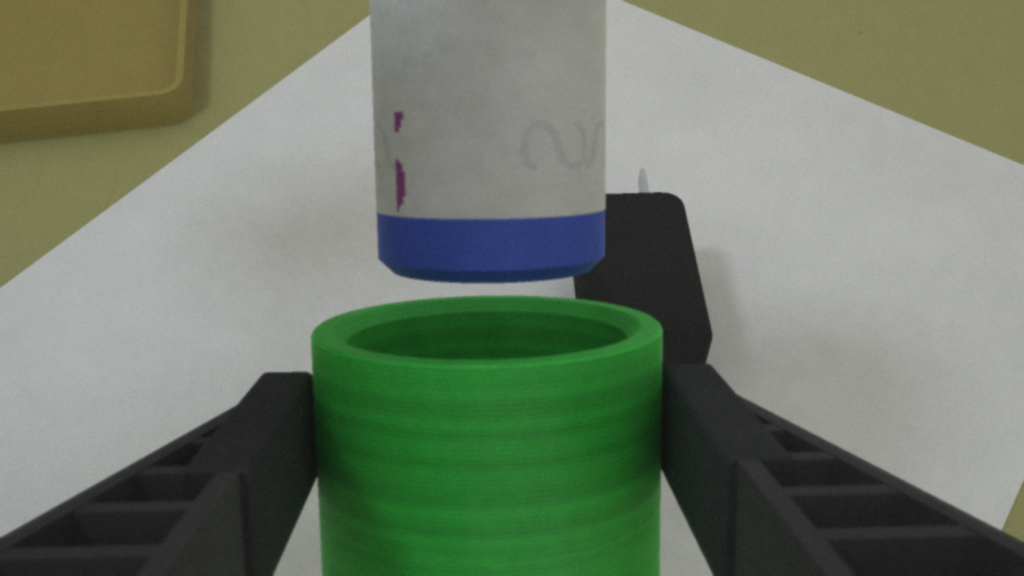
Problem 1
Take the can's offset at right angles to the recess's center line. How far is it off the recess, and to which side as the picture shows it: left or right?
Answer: 0.8 mm to the right
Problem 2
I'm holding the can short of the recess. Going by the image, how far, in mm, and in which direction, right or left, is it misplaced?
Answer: 0.8 mm, right
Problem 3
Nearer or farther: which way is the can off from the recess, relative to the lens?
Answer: Nearer
